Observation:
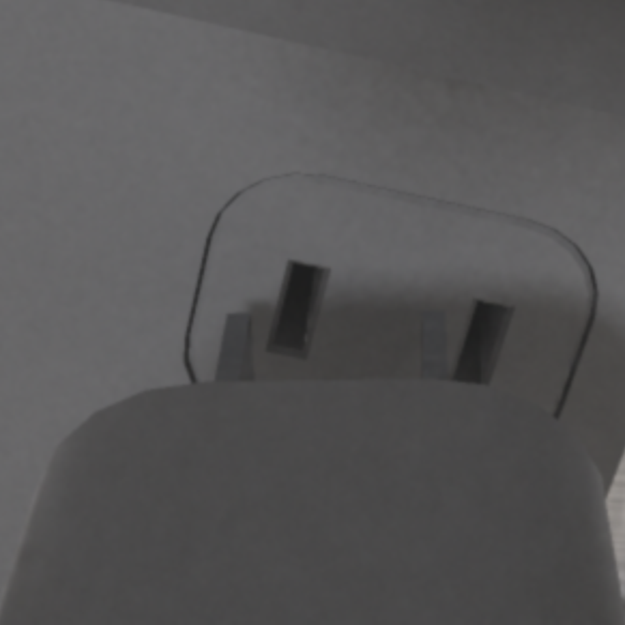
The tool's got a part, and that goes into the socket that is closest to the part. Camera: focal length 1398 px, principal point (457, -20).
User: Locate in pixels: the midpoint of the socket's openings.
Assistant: (389, 329)

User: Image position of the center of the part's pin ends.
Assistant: (337, 347)

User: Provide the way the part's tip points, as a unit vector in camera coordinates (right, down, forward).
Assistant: [-0.03, -0.41, 0.91]

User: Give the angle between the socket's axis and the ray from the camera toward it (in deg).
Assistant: 37°

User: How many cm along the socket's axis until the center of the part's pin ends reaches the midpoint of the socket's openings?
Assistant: 0.23 cm

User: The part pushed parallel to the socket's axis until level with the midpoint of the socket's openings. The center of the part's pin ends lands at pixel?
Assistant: (340, 325)

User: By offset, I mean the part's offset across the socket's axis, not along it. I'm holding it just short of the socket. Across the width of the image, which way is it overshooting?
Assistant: To the left.

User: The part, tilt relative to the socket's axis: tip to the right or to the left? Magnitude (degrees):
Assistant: Left, 1°

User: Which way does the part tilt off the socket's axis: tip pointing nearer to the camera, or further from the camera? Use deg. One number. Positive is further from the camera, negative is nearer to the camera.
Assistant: -1

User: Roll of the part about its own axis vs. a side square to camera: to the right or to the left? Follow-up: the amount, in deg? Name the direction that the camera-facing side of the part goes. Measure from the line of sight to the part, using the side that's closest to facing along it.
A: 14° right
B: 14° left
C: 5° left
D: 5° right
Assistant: C

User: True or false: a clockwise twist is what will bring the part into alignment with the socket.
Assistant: True

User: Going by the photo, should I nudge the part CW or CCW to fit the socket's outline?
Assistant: Nudge it 14° CW.
